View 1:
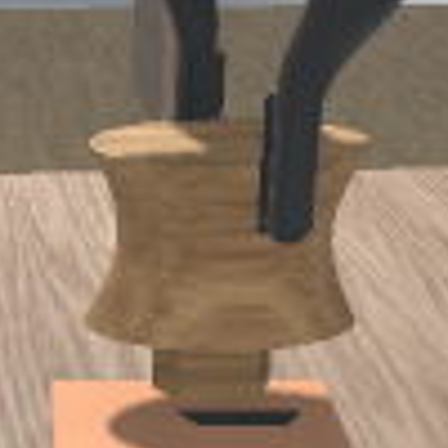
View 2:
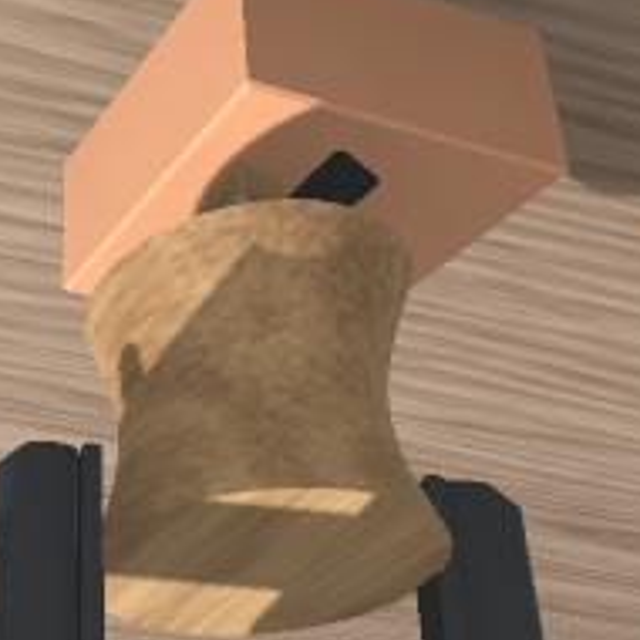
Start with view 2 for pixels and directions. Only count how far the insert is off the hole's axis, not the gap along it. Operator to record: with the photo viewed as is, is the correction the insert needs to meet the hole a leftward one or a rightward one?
Rightward
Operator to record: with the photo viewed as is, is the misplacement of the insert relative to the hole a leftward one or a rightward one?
Leftward
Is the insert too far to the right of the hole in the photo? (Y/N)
N
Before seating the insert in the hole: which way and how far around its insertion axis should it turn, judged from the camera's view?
clockwise 7°
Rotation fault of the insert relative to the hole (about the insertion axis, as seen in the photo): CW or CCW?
CCW
